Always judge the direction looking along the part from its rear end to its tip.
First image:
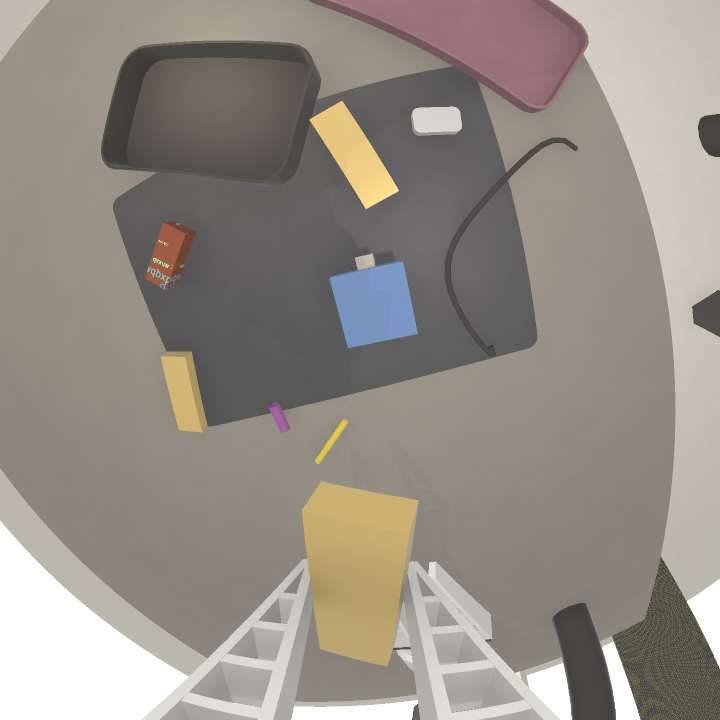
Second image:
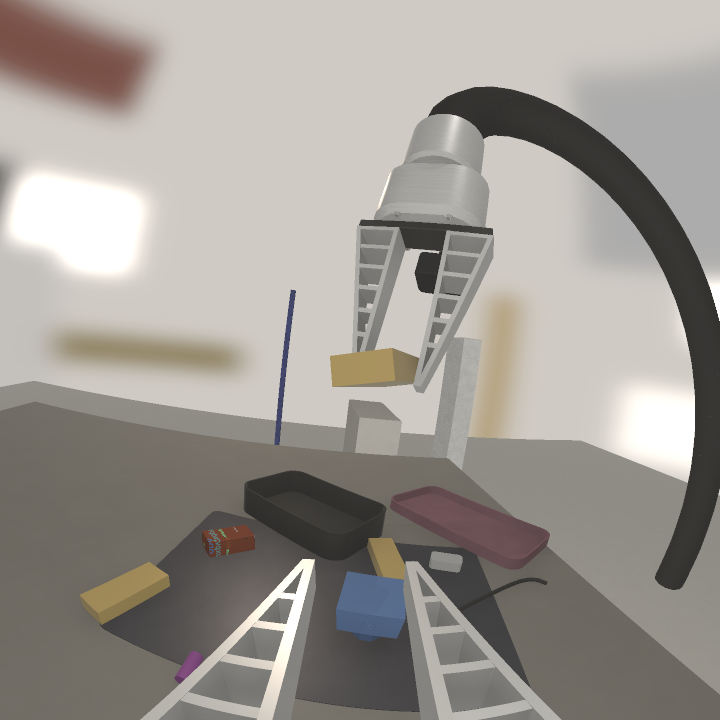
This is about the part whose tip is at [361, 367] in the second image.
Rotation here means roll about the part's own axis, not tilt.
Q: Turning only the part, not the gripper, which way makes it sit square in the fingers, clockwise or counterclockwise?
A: Counterclockwise
